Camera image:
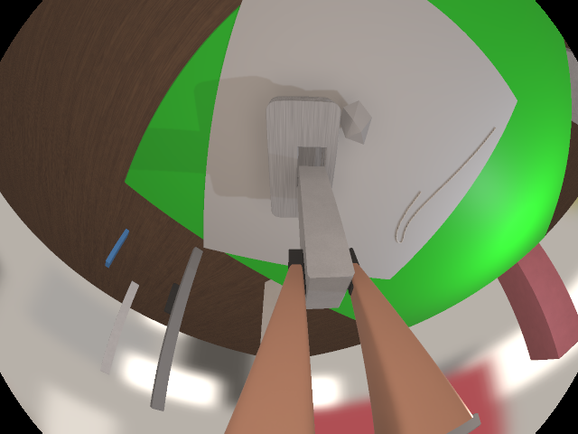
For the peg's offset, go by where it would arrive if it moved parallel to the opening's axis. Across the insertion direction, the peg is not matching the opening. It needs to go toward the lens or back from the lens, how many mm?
Toward the lens, 15.0 mm.
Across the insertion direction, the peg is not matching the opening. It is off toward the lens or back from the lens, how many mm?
Back from the lens, 15.0 mm.
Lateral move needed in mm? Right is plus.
3.1 mm
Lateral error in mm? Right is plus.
-3.1 mm
